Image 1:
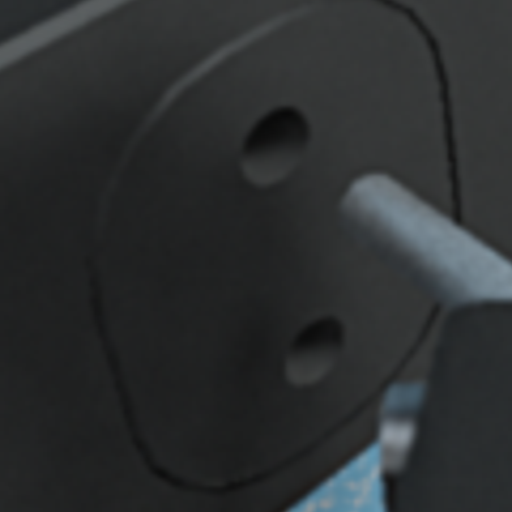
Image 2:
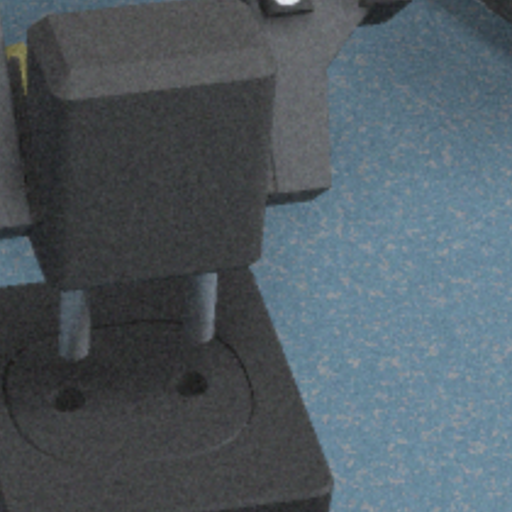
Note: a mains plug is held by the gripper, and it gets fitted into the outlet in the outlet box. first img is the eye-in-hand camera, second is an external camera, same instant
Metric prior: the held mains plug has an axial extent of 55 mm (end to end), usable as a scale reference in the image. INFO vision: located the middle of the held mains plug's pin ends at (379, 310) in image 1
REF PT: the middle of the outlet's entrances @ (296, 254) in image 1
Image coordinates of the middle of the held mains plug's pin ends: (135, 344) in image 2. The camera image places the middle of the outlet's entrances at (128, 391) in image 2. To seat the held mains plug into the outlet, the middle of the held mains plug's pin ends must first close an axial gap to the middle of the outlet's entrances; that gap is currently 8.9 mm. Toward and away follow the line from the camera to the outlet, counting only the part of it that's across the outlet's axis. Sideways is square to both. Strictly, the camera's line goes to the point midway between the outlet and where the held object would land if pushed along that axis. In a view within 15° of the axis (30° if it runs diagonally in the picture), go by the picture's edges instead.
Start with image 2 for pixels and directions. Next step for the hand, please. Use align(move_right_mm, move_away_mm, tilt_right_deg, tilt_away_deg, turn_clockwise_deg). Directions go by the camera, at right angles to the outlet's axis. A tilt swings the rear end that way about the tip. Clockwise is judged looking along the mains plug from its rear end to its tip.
align(-0.5, -0.7, 1, -4, 0)
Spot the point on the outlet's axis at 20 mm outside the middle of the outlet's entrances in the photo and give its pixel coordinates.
(136, 291)
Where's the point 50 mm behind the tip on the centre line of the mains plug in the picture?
(151, 60)
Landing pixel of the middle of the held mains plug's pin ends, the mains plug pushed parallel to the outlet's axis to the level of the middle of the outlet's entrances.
(132, 388)
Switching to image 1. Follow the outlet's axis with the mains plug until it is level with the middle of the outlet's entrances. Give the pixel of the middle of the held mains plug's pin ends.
(288, 250)
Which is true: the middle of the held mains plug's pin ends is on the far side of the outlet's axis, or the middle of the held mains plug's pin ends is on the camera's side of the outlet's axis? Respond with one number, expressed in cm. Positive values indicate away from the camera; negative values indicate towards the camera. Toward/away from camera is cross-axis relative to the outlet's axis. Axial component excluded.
-0.09
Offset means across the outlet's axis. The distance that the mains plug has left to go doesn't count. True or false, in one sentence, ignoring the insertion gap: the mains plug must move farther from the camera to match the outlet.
True, it must move farther from the camera.
